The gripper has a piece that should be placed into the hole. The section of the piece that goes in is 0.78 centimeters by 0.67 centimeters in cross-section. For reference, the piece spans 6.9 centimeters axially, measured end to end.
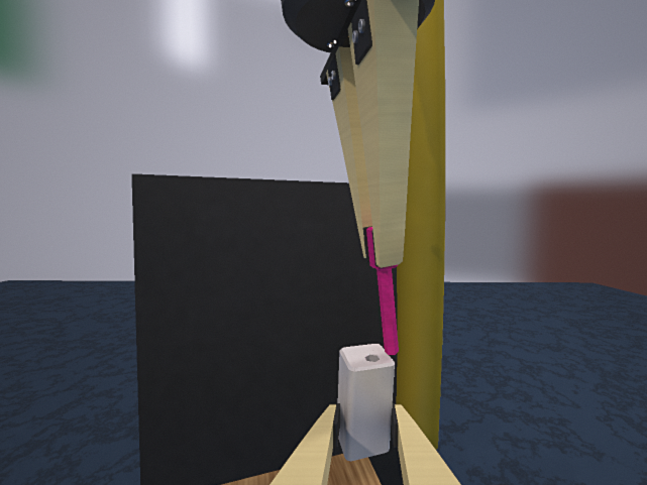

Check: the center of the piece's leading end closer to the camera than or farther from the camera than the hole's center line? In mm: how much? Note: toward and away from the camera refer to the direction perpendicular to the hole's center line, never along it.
4.3 mm farther
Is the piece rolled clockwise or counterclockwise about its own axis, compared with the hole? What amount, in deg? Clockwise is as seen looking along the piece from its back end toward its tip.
Hard to tell from this view: somewhere between 13.0 deg clockwise and 19.0 deg counterclockwise. A closer look or another angle would help.
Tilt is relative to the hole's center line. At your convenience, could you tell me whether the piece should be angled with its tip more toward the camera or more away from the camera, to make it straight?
Toward
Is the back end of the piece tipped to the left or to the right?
left
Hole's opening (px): (372, 357)
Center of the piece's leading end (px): (391, 351)
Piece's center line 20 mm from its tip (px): (388, 317)
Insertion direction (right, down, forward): [-0.05, 0.99, 0.13]
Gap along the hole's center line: 2.2 mm
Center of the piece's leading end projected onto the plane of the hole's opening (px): (391, 355)
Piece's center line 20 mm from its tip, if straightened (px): (393, 316)
